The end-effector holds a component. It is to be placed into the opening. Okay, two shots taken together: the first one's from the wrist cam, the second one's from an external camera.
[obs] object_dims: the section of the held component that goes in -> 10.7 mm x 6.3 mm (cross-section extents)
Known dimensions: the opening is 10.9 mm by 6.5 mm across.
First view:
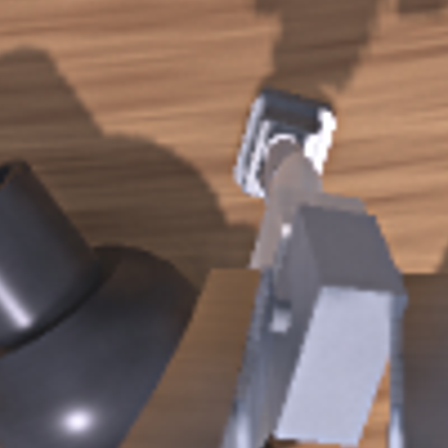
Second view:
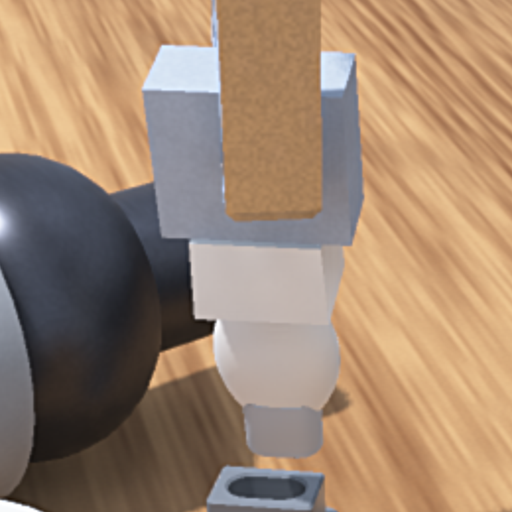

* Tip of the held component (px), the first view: (282, 165)
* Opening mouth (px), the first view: (280, 164)
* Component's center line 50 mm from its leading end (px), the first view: (328, 330)
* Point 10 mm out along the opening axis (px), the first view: (275, 187)
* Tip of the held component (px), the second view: (285, 443)
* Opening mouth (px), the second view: (266, 485)
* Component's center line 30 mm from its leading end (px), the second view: (268, 267)
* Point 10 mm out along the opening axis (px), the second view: (264, 422)
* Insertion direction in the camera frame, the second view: [-0.03, 0.91, 0.42]
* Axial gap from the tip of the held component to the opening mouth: 7.0 mm
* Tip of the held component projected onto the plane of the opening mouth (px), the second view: (286, 487)
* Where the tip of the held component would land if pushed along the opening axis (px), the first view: (285, 150)
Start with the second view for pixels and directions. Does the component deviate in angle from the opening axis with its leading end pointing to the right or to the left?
Right
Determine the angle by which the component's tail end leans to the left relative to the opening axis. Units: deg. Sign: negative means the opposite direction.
3
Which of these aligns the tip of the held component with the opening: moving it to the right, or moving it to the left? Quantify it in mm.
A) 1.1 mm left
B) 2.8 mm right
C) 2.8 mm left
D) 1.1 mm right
C
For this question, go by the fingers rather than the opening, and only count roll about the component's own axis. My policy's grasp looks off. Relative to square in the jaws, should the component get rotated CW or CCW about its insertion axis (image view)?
CCW
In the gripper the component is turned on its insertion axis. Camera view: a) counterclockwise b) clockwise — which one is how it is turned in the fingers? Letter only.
b
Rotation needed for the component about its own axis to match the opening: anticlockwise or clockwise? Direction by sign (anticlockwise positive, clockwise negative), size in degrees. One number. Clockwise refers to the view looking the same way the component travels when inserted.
-1
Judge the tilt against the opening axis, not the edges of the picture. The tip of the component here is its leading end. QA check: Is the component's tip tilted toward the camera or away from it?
The tip is tilted 12° away from the camera.
